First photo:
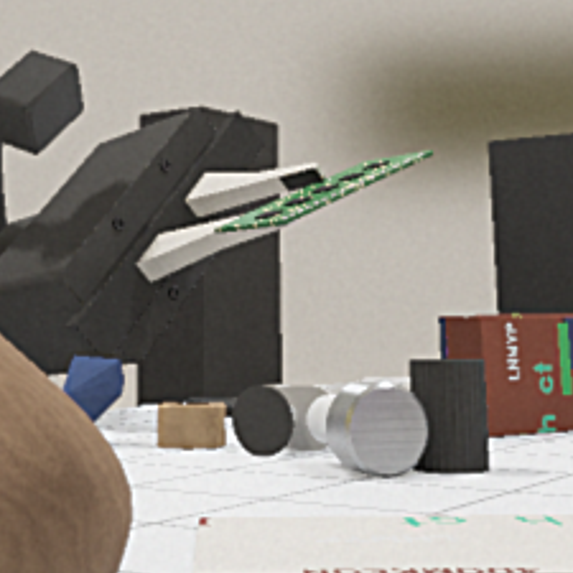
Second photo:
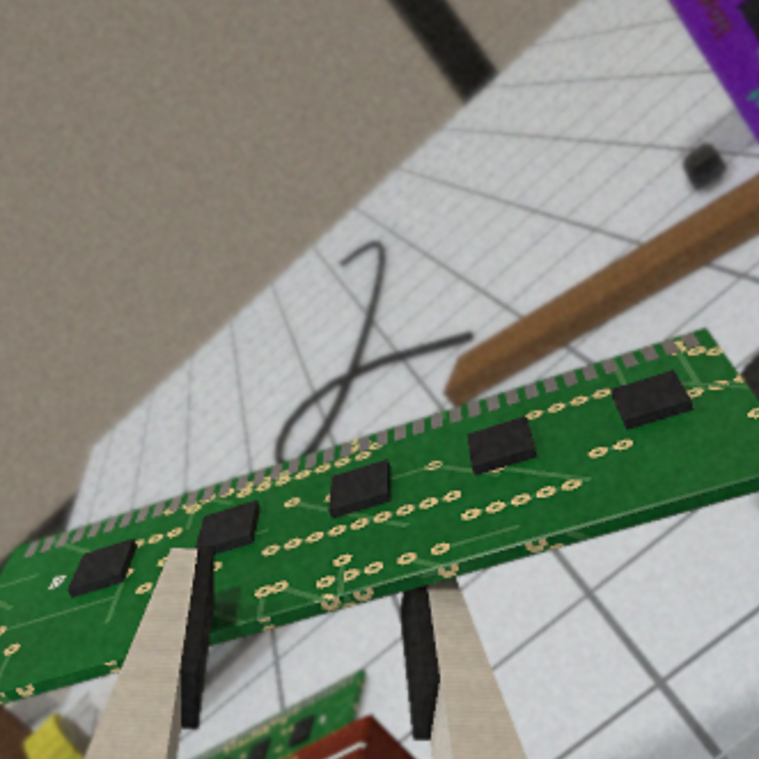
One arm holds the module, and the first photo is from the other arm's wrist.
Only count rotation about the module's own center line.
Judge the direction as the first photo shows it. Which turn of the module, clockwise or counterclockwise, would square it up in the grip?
Counterclockwise
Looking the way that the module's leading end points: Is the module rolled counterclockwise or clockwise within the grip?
Counterclockwise
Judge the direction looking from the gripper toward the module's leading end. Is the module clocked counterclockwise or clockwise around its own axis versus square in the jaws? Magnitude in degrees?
Counterclockwise, 24 deg
